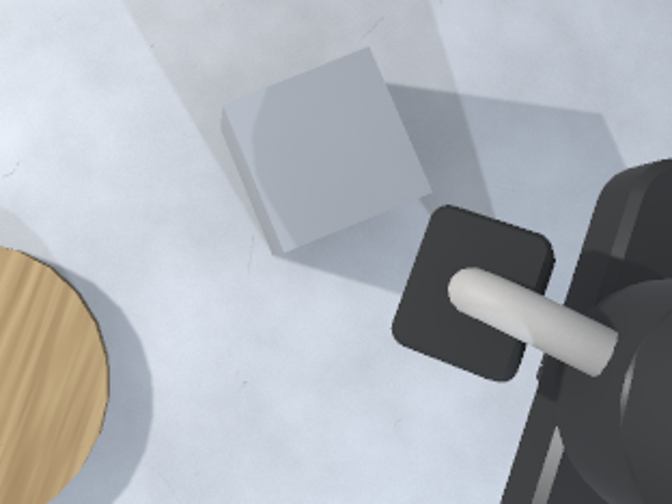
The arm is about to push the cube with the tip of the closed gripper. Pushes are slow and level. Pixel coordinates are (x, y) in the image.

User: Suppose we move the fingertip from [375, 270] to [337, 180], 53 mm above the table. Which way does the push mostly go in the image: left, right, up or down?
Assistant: up

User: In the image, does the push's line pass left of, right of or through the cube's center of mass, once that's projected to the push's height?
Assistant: Through it

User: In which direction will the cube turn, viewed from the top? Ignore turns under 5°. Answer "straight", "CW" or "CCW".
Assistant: straight
